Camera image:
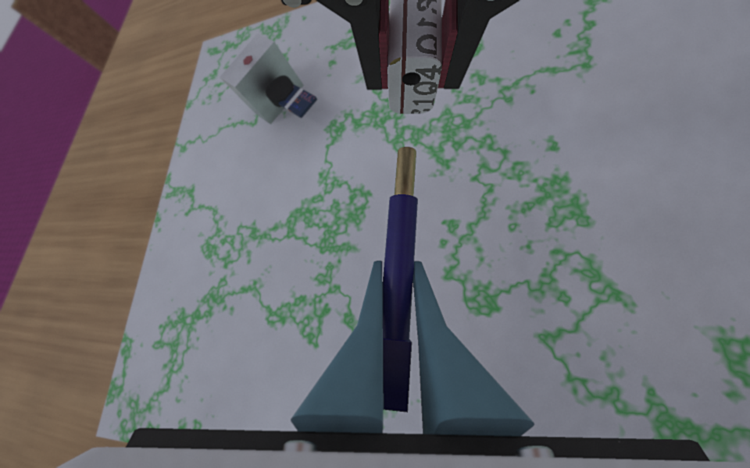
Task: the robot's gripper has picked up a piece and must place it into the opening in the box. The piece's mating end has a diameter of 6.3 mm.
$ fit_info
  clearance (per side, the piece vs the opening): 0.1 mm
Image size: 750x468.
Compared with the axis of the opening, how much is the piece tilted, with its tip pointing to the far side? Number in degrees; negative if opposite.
1
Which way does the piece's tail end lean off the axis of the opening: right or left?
Left
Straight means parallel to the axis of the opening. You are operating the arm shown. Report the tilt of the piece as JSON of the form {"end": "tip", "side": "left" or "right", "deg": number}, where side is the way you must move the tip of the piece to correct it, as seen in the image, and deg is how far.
{"end": "tip", "side": "left", "deg": 3}
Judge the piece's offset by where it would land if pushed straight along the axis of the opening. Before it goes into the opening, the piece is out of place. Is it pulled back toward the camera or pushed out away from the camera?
Pushed out
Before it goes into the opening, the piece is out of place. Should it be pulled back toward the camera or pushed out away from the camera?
Pulled back
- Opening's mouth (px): (411, 79)
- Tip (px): (407, 151)
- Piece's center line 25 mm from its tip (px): (401, 223)
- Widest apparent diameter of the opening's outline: 19 px
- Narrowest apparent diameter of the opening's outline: 13 px
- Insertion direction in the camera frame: [0.04, -0.98, 0.18]
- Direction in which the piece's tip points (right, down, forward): [0.09, -0.98, 0.19]
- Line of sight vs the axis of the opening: 51°
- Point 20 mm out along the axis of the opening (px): (410, 132)
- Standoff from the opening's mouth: 26 mm
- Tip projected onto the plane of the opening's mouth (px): (408, 81)
